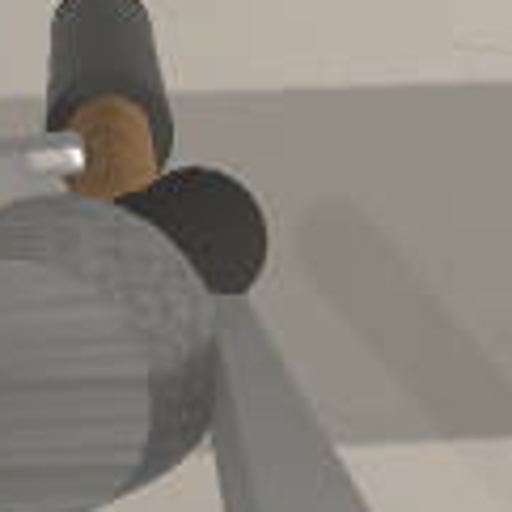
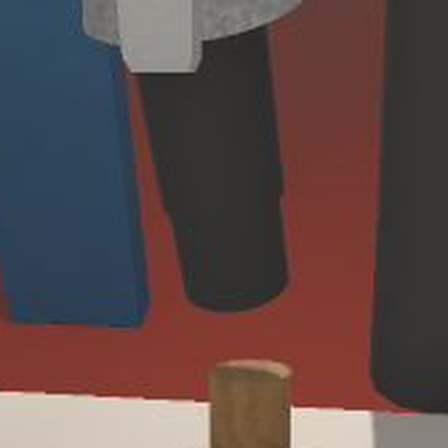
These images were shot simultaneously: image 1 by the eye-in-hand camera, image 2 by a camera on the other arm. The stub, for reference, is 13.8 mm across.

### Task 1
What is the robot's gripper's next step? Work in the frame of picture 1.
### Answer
Swing the held part's back end 20 deg to the right and 7 deg away from the viewer, pivoting on its leading end. Move the held part 11 mm to the left and 3 mm away from the viewer. Then push it straight on.
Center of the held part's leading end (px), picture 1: [198, 237]
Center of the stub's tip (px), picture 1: [116, 239]
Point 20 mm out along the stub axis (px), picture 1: [120, 292]
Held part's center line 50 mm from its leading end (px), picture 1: [55, 362]
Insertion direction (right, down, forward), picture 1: [0.01, -0.36, 0.93]
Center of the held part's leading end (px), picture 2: [236, 284]
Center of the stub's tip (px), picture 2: [250, 370]
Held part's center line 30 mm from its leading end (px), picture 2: [209, 112]
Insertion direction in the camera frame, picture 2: [0.00, 0.93, 0.36]
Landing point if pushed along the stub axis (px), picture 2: [237, 354]
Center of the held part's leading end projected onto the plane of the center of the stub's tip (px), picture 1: [192, 207]
